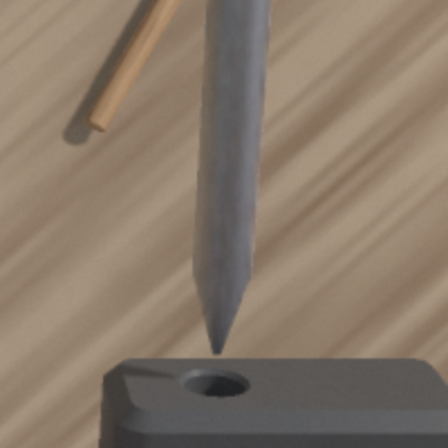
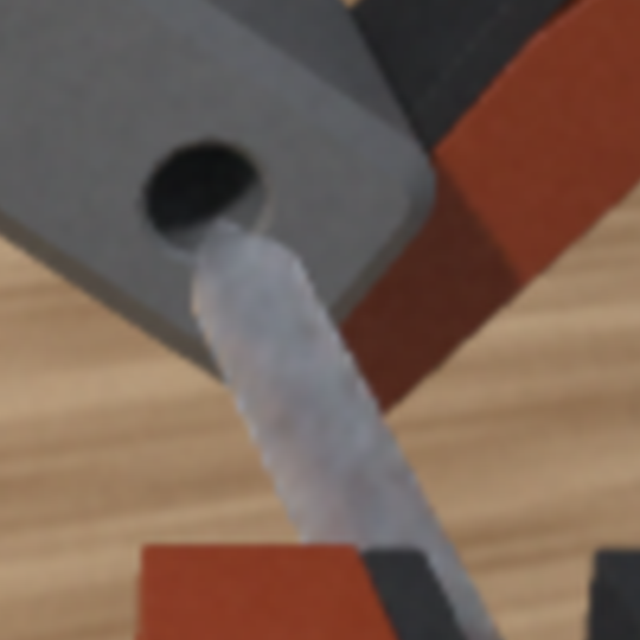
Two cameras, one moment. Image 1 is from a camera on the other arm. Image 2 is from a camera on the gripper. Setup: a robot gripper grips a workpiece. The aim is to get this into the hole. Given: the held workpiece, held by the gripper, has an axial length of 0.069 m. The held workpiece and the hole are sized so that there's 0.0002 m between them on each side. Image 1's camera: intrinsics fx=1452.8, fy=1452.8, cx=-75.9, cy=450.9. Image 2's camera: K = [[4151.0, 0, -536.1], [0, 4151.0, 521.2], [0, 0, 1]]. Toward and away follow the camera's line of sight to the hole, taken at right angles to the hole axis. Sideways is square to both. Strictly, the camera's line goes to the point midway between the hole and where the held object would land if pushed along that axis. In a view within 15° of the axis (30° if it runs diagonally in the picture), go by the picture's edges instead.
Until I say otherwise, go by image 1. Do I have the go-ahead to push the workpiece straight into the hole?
Yes. It's lined up and straight, so slide it straight in.
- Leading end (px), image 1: x=216, y=353
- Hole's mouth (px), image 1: x=214, y=382
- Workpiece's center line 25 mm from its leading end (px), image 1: x=237, y=38
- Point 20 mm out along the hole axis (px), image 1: x=238, y=139
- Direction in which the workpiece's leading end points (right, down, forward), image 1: [0.04, 0.88, 0.47]
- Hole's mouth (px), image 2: x=207, y=202
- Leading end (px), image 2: x=215, y=227
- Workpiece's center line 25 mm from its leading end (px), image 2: x=346, y=487
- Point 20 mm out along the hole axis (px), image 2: x=283, y=399
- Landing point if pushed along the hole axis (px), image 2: x=207, y=204
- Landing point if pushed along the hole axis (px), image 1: x=214, y=382
